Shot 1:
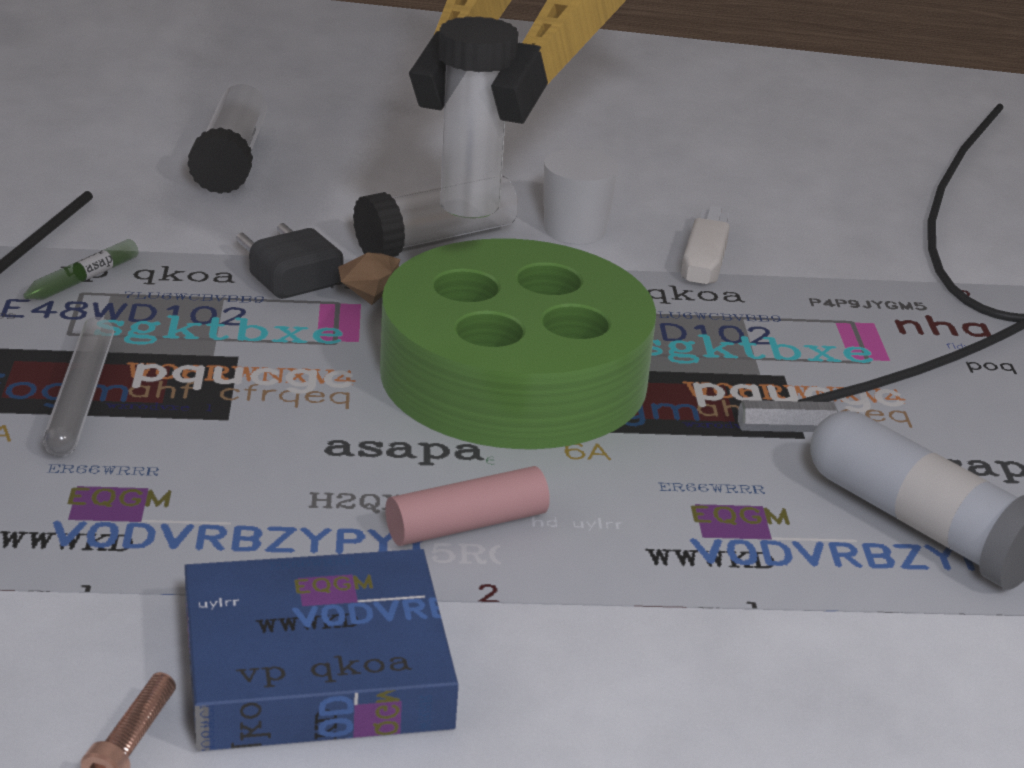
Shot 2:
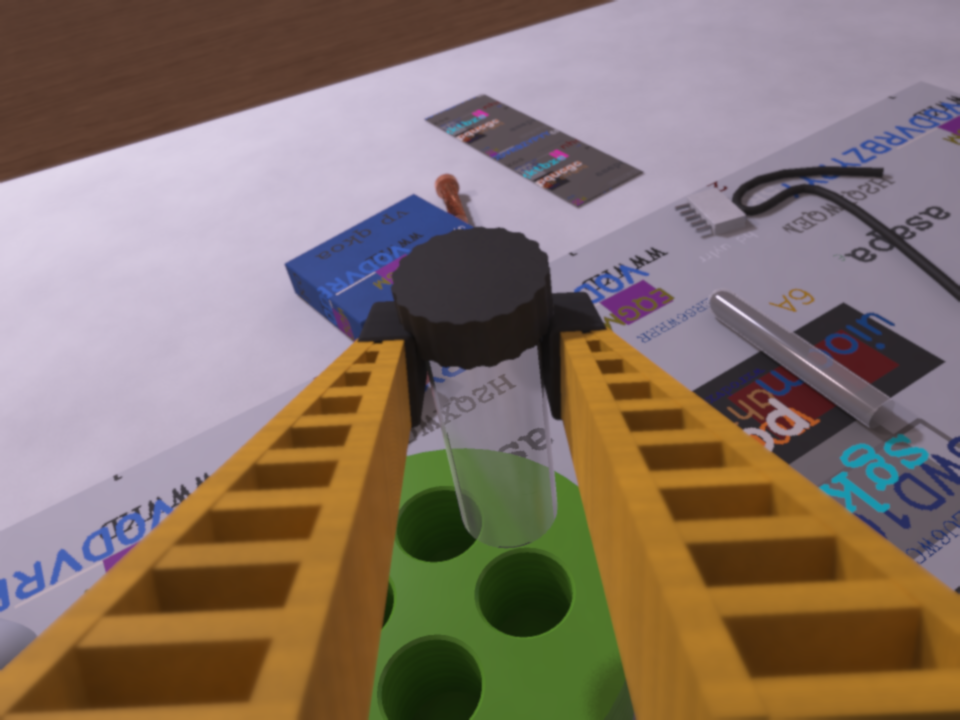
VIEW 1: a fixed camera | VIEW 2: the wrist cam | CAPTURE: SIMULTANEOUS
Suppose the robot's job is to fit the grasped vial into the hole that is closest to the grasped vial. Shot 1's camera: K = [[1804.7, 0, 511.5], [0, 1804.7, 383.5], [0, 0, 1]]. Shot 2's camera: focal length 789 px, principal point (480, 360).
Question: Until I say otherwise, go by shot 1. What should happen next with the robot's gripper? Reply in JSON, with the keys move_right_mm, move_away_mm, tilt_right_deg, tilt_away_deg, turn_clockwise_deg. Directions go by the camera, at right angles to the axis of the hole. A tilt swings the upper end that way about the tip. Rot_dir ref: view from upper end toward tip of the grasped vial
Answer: {"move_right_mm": 0.4, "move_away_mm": 0.9, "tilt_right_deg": 1, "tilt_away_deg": 0, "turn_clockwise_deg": 0}
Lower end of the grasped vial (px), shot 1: (470, 206)
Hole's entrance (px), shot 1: (466, 285)
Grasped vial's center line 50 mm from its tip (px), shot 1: (476, 77)
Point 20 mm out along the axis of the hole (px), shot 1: (469, 237)
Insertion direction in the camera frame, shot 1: [-0.07, 0.85, 0.53]
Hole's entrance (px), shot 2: (524, 591)
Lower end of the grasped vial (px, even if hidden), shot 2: (509, 509)
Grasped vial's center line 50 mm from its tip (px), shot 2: (482, 347)
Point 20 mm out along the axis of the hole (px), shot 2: (516, 546)
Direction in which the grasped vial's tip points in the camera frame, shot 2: [0.13, 0.73, 0.67]
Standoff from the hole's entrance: 33.2 mm
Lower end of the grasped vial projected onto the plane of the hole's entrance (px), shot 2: (524, 587)
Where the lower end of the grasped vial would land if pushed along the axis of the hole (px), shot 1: (465, 286)
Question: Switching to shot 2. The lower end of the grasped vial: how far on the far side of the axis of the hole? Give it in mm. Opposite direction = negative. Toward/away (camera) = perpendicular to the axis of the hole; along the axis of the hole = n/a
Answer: 1.0
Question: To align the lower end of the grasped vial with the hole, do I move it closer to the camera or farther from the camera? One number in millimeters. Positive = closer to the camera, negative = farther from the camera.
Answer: 1.0
